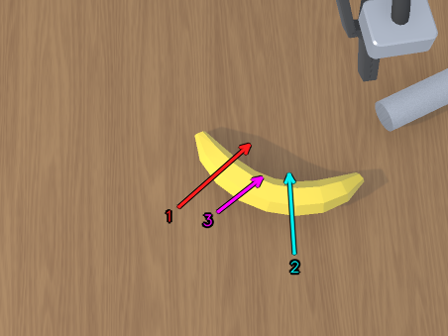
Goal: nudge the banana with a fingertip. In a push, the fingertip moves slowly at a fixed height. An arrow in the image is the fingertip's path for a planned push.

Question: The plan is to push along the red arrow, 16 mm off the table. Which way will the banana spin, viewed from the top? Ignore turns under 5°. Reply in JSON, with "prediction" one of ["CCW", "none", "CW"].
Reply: {"prediction": "CW"}
